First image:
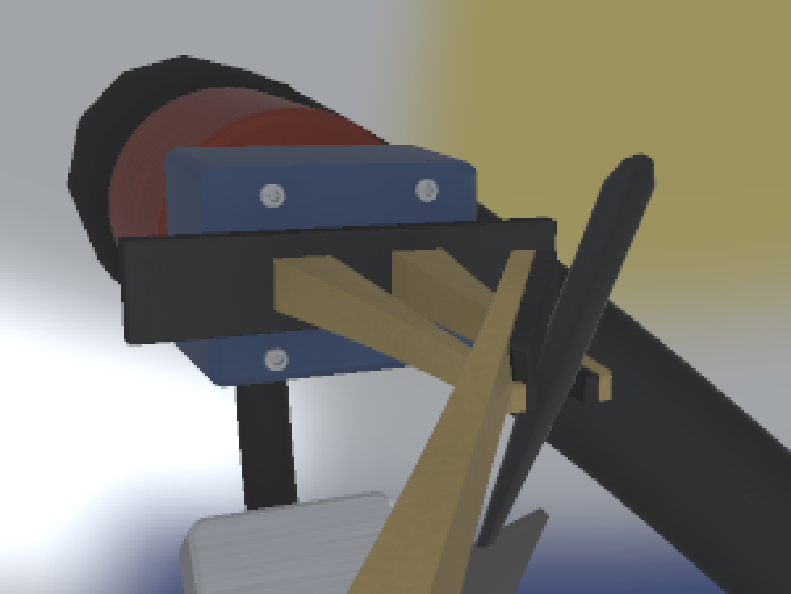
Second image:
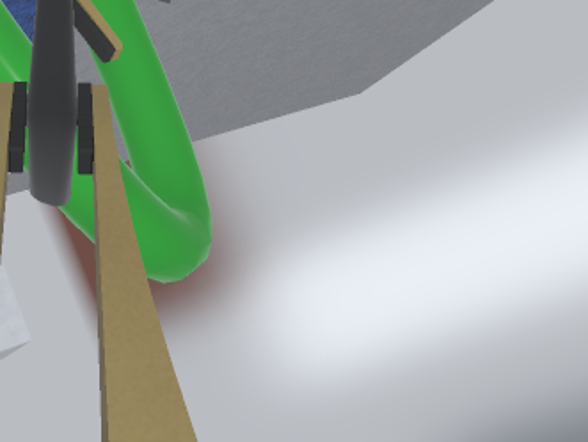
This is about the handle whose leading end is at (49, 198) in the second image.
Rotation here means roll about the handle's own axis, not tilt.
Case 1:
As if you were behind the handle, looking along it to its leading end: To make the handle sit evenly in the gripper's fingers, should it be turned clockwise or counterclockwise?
Counterclockwise
